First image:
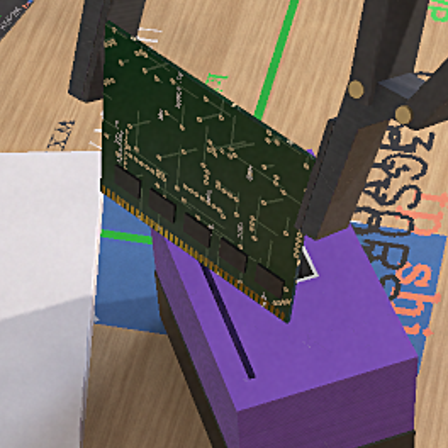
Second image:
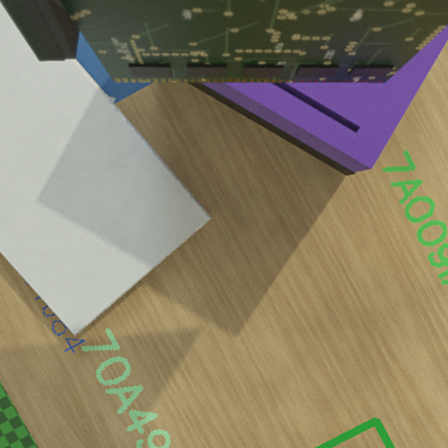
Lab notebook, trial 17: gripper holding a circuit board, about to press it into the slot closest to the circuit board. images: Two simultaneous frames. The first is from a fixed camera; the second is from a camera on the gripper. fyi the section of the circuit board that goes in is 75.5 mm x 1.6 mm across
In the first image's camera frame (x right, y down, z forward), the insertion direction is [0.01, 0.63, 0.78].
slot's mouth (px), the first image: (213, 287)
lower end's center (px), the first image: (193, 255)
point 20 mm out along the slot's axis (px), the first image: (210, 246)
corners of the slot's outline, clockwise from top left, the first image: (175, 207), (182, 205), (255, 375), (248, 377)
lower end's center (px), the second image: (252, 79)
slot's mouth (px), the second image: (254, 69)
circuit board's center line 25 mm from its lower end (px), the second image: (258, 51)
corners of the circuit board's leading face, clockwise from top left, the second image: (119, 76), (379, 77), (379, 83), (119, 82)
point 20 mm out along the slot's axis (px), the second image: (252, 54)
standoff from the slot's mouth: 22.7 mm
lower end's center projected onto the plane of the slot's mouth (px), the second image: (254, 93)
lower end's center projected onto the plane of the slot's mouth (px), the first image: (197, 302)

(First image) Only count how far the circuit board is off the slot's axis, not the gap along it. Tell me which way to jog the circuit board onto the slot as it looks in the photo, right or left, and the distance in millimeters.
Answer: Right, 5.4 millimeters

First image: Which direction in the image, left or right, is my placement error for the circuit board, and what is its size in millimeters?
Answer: Left, 5.4 mm

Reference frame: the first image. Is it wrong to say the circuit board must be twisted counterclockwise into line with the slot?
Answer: Yes

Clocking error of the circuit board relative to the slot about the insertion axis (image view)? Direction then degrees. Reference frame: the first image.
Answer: CCW 31 deg

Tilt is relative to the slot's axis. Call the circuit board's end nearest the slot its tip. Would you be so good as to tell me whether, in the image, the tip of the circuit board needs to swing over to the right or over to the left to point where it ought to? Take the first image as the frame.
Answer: It needs to swing 7° over to the right.

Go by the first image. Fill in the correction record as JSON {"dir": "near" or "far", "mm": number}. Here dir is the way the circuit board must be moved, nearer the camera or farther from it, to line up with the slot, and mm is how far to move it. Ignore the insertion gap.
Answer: {"dir": "far", "mm": 5.3}
